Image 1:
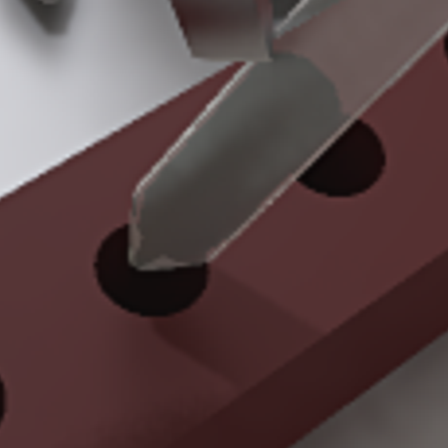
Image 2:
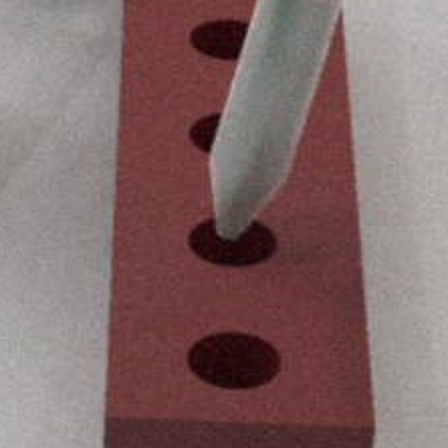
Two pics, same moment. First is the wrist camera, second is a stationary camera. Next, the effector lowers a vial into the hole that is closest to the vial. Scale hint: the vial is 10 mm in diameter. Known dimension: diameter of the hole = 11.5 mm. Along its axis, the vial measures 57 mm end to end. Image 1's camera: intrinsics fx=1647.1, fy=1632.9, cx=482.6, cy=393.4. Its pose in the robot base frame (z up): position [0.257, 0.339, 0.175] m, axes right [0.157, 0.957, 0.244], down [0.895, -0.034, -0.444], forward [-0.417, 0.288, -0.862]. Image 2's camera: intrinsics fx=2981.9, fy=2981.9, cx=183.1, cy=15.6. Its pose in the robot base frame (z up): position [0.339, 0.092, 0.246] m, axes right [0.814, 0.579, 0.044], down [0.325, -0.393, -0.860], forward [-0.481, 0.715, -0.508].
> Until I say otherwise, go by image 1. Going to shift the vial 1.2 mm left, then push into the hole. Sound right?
Not yet. That move goes the wrong way. Tilt the vial's tail end 21° left, pivoting on its lower end. Move the vial 1.2 mm right. Then push it straight in.
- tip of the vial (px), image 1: [140, 259]
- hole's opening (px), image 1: [152, 268]
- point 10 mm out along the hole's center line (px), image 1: [159, 215]
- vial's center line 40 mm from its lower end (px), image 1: [344, 45]
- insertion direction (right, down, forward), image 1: [-0.24, 0.44, 0.86]
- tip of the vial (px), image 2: [227, 235]
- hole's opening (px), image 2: [232, 241]
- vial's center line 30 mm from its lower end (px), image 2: [295, 16]
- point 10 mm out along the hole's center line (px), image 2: [236, 176]
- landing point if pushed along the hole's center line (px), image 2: [226, 245]
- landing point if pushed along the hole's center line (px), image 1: [139, 267]
